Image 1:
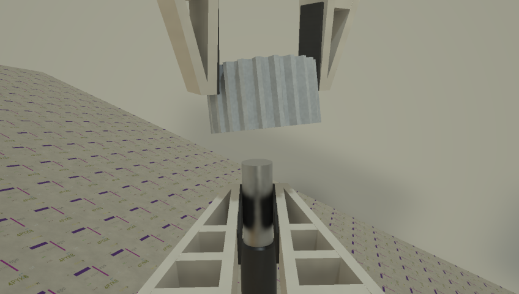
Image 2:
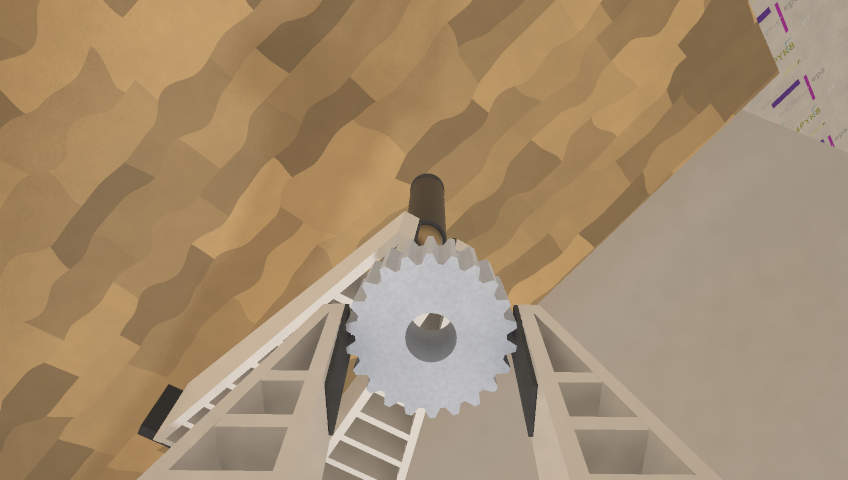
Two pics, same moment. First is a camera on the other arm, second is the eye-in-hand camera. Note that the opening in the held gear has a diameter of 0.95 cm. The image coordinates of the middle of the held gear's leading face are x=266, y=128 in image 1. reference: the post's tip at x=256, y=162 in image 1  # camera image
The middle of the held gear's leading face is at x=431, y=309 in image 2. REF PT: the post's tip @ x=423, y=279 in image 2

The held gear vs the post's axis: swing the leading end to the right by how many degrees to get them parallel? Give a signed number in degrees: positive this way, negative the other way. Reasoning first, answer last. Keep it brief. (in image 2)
Leading end at x=431, y=309
10 mm back along its center line: x=431, y=324
If it were straight, that would be at x=431, y=332
The difference has a component of 0.5 px to the left
At about 5.08 px/mm, that's 0.5 / 5.08 = 0.1 mm
Its back end leans asin(0.1 / 10) = 1° that way, so its leading end points to the right
So: -1
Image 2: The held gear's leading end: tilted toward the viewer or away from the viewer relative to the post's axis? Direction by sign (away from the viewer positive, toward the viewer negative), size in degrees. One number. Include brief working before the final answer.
If it were straight, the held gear would be seen about 27° from end-on
It's seen about 17° from end-on
Its back end leans 27 - 17 = 10° toward the viewer, so its leading end points away from the viewer
So: +10
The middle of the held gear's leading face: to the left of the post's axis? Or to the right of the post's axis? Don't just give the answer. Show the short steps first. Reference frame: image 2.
Leading end at x=431, y=309, post at x=423, y=279
Gap along the axis ≈ 10.3 mm
Pushed straight on, it lands at x=431, y=288
Its miss has a component of 8.4 px to the right
Scale that way ≈ 4.38 px/mm
Offset = 8.4 / 4.38 = 1.9 mm
So: Right
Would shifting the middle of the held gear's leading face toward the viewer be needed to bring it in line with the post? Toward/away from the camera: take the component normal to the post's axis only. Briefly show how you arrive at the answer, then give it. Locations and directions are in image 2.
Image 2: leading end at x=431, y=309, post at x=423, y=279
Image 1: leading end at x=266, y=128, post at x=256, y=162
Let g be the gap along the axis, d the offset away from image 2's camera, and s the offset to the right in image 2
s ≈ 1.9 mm
In image 2 it looks 6.3 mm out along the axis: 0.41 g + 0.91 d - 0.02 s = 6.3
In image 1 it looks 9.8 mm out along the axis: 0.97 g - 0.2 d + 0.11 s = 9.8
Solving: g = 10.4 mm, d = 2.3 mm
So: Yes
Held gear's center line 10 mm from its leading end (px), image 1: x=262, y=93
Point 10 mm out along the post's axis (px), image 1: x=256, y=128
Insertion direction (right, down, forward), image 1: [0.02, 0.98, 0.19]
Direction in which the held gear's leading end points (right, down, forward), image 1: [0.10, 0.99, 0.05]
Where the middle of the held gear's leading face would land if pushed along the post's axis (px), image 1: x=266, y=162
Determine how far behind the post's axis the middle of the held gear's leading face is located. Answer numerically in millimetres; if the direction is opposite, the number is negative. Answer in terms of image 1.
-1.1
